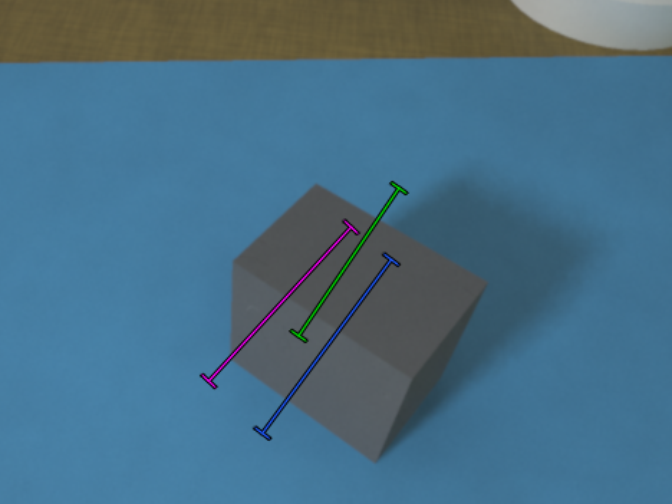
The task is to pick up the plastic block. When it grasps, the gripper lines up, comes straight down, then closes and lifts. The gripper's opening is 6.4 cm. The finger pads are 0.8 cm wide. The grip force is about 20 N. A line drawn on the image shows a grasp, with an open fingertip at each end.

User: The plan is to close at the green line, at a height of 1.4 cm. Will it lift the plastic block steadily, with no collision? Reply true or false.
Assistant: false
